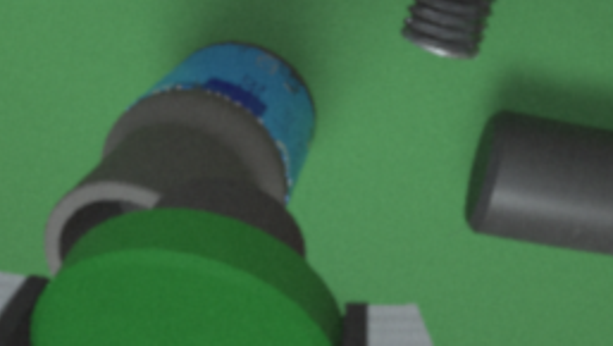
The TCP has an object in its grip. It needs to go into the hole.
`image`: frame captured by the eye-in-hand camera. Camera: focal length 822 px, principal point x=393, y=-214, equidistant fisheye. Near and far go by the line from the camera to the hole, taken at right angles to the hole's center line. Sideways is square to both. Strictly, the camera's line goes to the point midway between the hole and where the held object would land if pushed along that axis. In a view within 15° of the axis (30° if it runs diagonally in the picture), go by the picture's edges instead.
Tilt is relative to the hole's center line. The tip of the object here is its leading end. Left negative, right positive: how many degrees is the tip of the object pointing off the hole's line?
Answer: -5°
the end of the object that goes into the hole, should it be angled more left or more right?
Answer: right
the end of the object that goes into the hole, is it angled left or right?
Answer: left
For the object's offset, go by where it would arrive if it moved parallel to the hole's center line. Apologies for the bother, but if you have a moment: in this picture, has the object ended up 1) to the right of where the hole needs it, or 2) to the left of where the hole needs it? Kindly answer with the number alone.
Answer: 1
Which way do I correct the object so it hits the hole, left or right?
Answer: left
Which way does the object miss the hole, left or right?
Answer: right
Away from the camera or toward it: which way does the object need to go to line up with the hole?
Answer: away
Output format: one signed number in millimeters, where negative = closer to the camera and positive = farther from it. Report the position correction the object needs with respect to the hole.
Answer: 20.3
